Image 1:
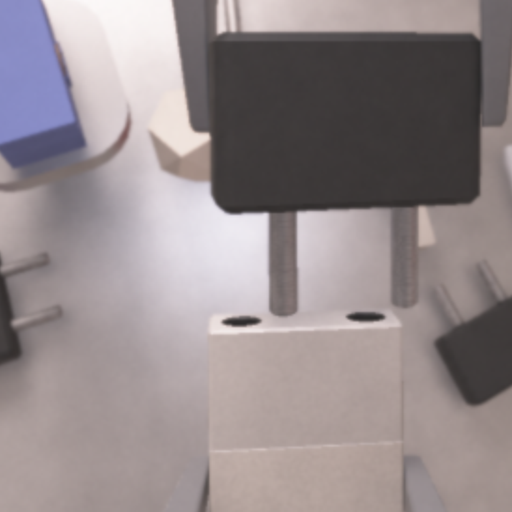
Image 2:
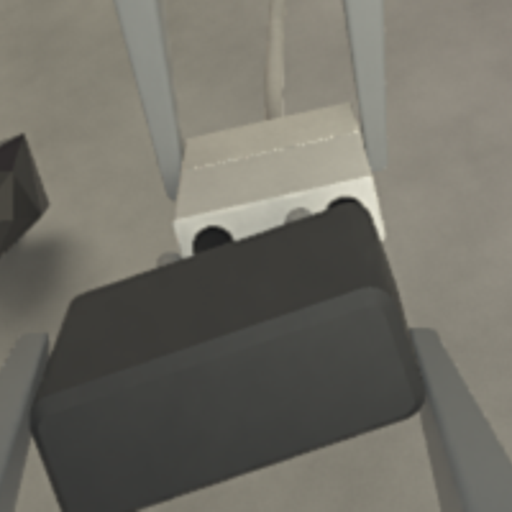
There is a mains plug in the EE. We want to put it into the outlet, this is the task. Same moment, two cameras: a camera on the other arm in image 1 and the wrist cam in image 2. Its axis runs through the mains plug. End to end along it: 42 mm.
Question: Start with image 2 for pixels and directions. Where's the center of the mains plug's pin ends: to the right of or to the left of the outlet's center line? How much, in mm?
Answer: 6.2 mm left
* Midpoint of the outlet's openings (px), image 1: [304, 319]
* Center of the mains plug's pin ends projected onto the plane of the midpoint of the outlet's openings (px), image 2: [235, 238]
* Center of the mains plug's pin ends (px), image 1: [344, 308]
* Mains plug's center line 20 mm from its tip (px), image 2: [232, 312]
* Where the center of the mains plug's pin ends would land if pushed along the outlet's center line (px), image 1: [345, 318]
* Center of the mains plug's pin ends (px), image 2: [235, 243]
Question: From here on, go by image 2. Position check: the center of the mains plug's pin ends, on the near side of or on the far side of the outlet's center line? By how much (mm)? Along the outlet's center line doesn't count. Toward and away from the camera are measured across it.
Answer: 0.9 mm to the far side
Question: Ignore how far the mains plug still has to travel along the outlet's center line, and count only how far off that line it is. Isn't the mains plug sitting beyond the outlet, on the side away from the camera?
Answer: Yes
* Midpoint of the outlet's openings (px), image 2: [279, 231]
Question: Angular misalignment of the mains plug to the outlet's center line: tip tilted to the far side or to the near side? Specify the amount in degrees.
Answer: 2.8° to the far side
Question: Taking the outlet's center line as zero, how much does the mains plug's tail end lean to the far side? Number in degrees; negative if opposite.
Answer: -2.8
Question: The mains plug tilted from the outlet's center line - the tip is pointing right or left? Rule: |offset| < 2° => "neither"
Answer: neither
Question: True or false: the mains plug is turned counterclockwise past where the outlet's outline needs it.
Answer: True
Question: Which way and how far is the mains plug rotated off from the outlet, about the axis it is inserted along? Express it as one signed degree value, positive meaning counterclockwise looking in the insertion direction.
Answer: +6.4°
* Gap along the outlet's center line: 1.4 mm
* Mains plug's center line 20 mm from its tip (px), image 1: [344, 178]
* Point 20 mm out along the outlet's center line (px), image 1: [302, 188]
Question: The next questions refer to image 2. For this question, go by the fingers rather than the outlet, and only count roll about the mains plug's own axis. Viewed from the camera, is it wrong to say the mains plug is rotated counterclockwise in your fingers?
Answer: No
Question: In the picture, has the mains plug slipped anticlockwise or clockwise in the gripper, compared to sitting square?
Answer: anticlockwise
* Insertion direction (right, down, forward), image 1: [0.01, 1.00, 0.00]
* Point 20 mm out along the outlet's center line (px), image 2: [284, 305]
